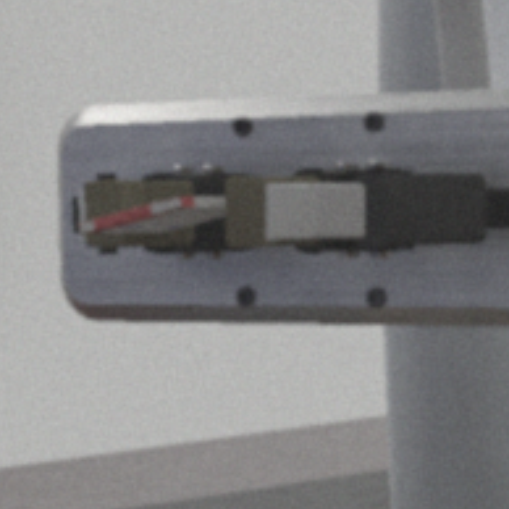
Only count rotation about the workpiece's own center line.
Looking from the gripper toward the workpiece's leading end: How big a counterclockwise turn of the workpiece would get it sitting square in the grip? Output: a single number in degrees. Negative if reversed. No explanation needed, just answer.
12

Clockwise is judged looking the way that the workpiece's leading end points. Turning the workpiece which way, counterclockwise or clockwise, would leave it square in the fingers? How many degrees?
counterclockwise, 12 degrees
